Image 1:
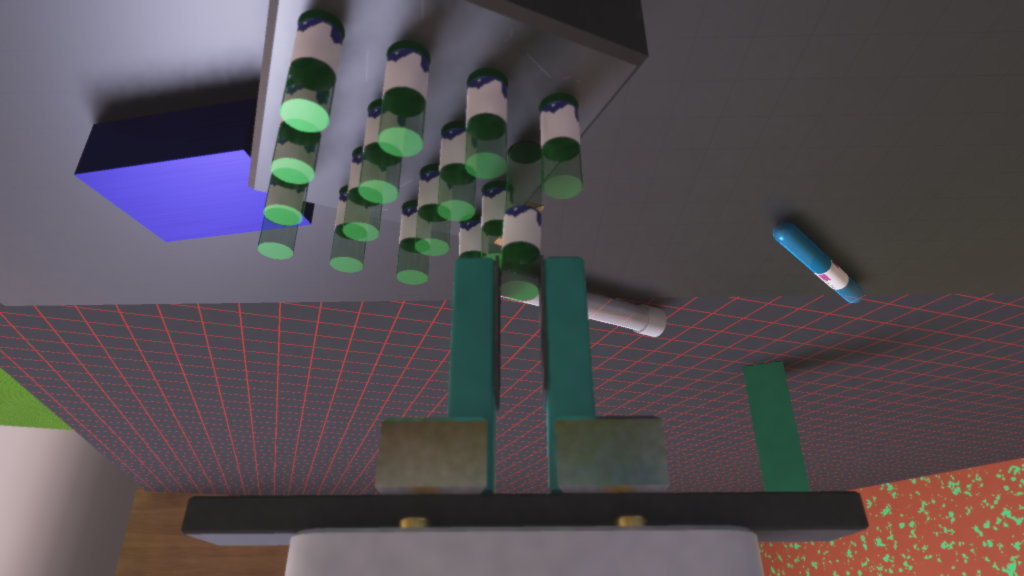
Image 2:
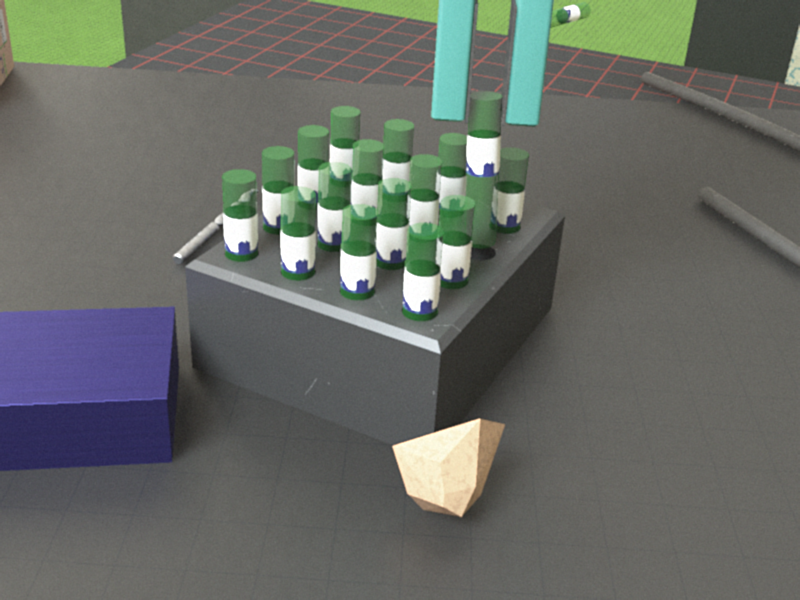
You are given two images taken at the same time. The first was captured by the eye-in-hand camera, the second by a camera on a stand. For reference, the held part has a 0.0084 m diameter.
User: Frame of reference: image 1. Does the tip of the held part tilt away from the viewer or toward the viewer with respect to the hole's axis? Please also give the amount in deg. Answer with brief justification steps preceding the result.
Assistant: If it were straight, the held part would be seen about 51° from end-on
It's seen about 45° from end-on
Its tail end leans 51 - 45 = 6° toward the viewer, so its tip points away from the viewer
=> Away, 6 degrees
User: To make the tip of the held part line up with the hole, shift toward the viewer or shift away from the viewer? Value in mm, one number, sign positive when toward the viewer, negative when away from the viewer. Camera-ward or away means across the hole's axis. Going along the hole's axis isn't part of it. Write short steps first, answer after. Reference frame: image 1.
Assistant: Image 1: tip at [526, 153], hole at [525, 152]
Image 2: tip at [480, 242], hole at [479, 252]
Let g be the gap along the axis, d the offset away from image 1's camera, and s the offset to the right in image 1
s ≈ 0.2 mm
In image 1 it looks 0.1 mm out along the axis: 0.78 g + 0.63 d = 0.1
In image 2 it looks 2.5 mm out along the axis: 0.88 g - 0.48 d + 0.04 s = 2.5
Solving: g = 1.7 mm, d = -2.0 mm
=> -2.0
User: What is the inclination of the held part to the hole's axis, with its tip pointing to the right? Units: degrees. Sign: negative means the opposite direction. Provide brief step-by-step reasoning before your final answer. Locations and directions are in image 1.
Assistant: Tip at [526, 153]
30 mm back along its center line: [520, 253]
If it were straight, that would be at [528, 260]
The difference has a component of 7.2 px to the left
At about 4.55 px/mm, that's 7.2 / 4.55 = 1.6 mm
Its tail end leans asin(1.6 / 30) = 3° that way, so its tip points to the right
=> 3
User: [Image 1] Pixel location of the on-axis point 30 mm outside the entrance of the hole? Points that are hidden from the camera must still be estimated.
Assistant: [527, 258]
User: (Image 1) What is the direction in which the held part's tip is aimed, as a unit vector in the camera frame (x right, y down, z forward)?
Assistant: [0.05, -0.84, 0.53]
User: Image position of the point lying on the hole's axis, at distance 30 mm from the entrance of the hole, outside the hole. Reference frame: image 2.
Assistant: [490, 147]
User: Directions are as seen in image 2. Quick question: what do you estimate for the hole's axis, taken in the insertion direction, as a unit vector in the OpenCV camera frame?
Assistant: [-0.05, 0.85, 0.53]
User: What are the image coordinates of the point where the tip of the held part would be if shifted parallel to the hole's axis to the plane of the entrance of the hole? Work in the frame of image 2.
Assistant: [479, 248]
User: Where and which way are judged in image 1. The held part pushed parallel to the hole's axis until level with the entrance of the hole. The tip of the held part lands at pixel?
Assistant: [526, 147]
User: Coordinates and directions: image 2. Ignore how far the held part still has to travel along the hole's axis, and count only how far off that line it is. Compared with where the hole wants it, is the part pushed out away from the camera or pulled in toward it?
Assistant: Pushed out
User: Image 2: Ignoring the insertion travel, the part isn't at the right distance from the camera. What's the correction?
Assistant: Bring it closer to the camera.
